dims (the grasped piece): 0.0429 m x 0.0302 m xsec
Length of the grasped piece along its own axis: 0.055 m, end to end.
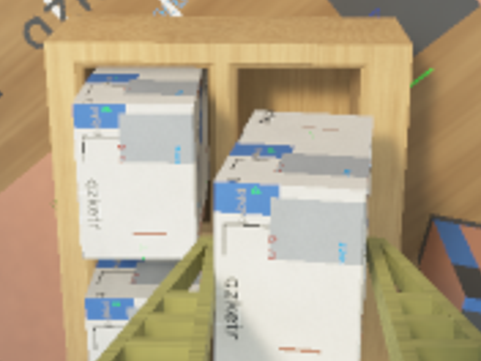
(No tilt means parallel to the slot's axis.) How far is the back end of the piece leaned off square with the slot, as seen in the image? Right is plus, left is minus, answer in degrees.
-8°
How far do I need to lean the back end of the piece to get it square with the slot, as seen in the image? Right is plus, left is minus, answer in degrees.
8°
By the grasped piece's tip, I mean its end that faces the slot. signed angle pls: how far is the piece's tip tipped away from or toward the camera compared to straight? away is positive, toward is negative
+5°
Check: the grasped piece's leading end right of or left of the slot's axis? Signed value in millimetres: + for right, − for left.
2.6
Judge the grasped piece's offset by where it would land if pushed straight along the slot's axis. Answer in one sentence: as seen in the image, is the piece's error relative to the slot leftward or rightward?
Its error is rightward.
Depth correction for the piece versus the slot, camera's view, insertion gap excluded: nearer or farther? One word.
nearer
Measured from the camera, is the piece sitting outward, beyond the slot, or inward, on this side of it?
Outward
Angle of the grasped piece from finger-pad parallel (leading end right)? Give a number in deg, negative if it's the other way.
8
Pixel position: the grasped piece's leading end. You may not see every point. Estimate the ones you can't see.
[311, 191]
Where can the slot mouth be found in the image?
[297, 151]
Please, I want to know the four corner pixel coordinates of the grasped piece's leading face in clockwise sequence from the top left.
[257, 112], [370, 117], [364, 269], [256, 261]
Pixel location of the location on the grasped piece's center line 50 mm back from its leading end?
[289, 276]
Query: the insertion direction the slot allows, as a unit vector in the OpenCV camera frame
[-0.01, -0.32, 0.95]
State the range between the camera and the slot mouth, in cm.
24.7 cm
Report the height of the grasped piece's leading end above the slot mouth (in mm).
20.1 mm
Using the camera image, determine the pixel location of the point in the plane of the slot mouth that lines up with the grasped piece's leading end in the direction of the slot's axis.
[307, 162]
